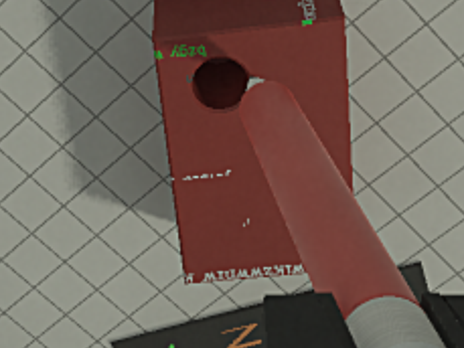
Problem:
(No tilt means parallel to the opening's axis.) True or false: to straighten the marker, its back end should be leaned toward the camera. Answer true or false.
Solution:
false
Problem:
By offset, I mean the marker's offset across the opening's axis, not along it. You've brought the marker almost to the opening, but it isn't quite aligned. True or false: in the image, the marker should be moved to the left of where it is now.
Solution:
True
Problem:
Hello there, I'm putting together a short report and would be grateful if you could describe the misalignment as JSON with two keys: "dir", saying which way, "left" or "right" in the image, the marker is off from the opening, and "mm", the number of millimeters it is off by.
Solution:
{"dir": "right", "mm": 7.3}
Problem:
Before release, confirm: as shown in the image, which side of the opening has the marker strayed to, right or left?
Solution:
Right
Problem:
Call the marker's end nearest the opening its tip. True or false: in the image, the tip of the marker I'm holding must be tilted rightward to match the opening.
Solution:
True
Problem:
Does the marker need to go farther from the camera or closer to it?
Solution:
Farther from the camera, by 1.0 mm.
